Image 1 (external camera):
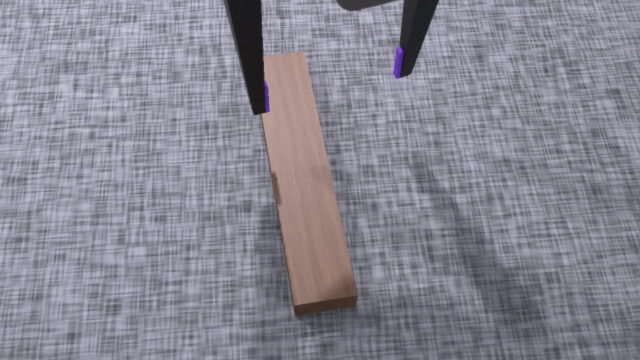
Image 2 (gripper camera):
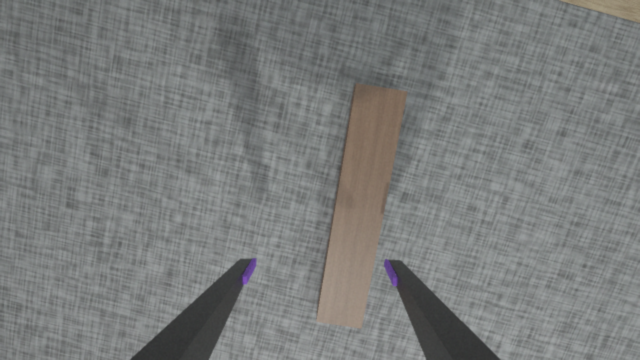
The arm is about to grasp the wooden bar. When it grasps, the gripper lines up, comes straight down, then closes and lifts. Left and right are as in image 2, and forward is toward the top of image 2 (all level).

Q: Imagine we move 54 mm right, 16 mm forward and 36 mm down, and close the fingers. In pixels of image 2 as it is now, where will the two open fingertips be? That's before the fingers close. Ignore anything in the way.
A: (354, 213) and (459, 214)

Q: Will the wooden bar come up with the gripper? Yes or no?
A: No
